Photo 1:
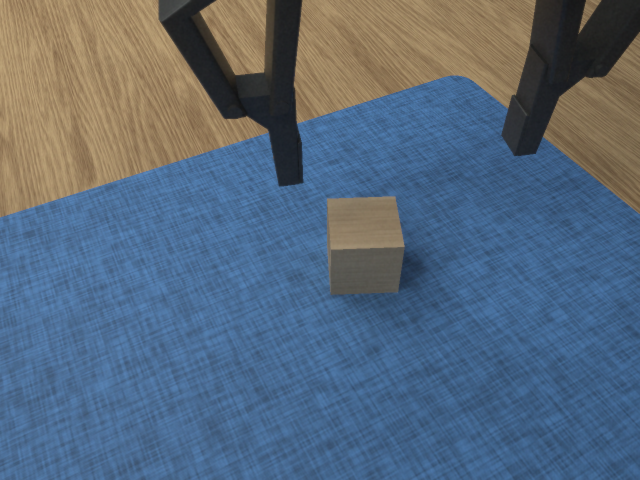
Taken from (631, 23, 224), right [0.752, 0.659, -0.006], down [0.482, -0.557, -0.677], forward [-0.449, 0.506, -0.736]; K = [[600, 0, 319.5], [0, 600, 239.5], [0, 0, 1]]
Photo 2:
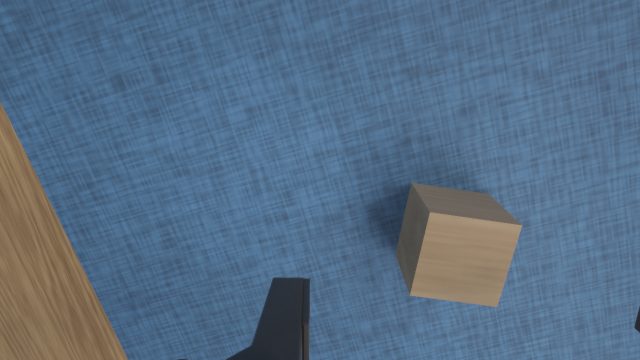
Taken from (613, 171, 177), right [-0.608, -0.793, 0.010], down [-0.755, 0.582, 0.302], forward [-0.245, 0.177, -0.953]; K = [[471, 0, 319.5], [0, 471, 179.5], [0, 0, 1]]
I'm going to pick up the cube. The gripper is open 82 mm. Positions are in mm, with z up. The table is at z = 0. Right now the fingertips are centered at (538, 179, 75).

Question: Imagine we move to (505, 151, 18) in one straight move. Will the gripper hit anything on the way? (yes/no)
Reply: yes

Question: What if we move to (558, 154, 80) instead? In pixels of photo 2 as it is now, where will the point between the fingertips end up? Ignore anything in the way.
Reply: (530, 189)

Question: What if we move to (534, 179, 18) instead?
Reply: (430, 224)

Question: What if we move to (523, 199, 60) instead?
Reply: (426, 347)

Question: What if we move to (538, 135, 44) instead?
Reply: (568, 165)
